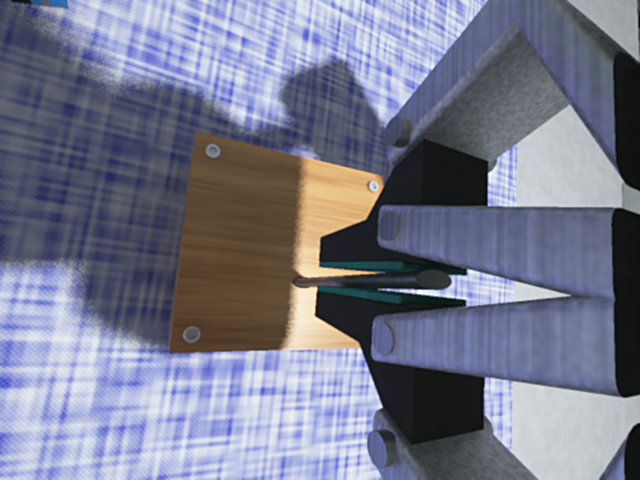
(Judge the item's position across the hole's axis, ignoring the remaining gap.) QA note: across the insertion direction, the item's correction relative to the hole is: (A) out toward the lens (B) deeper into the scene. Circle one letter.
B
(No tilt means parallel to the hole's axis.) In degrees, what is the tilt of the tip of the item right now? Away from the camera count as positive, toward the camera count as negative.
+4°
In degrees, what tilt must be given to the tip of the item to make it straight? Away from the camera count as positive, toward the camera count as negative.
-4°
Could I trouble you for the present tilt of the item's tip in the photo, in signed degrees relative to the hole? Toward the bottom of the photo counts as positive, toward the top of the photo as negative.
+2°
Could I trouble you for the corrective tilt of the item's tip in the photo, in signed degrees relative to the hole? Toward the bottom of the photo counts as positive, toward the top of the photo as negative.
-2°
